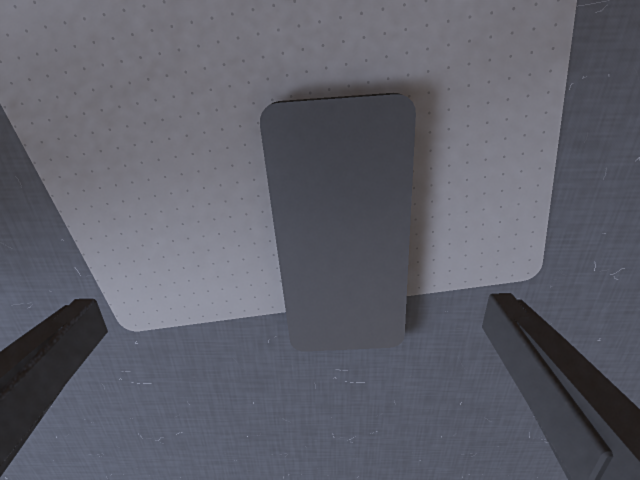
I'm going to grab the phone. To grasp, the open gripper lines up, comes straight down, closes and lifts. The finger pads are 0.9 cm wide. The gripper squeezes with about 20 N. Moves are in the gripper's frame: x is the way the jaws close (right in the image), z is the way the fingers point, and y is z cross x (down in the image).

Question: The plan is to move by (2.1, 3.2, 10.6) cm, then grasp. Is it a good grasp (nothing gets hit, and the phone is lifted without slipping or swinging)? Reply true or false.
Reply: true

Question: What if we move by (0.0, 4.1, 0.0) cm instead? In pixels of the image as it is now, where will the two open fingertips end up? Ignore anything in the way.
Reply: (139, 412) and (461, 409)

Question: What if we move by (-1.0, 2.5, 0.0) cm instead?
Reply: (95, 378) and (437, 375)

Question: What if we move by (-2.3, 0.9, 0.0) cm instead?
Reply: (35, 341) and (398, 337)

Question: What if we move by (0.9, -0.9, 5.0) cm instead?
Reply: (188, 217) and (459, 212)
